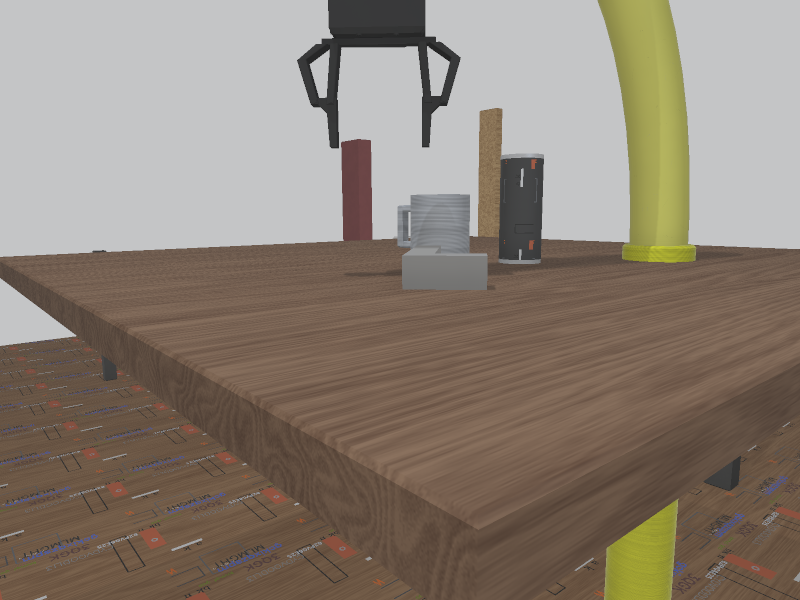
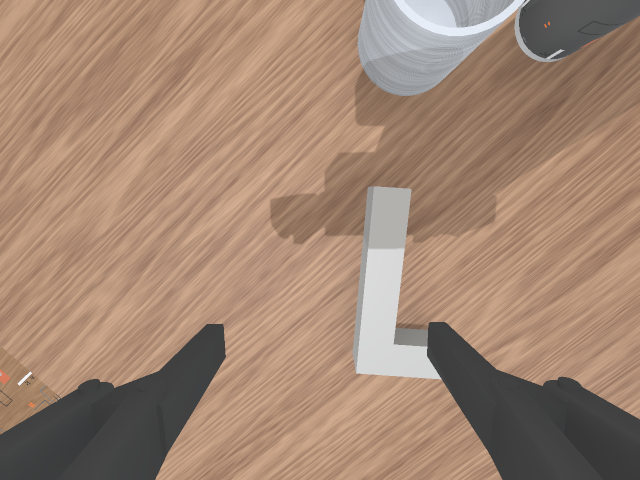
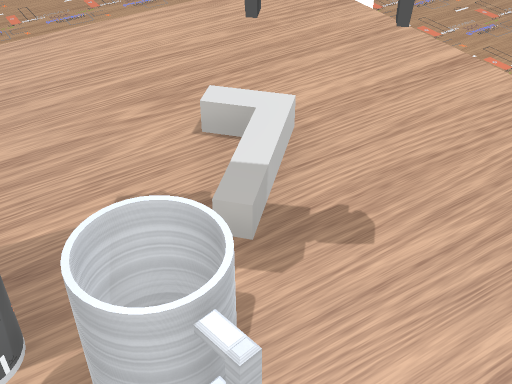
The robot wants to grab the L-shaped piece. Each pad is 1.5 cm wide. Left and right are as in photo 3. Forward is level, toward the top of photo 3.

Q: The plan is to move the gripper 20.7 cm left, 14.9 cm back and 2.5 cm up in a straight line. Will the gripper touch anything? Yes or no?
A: No
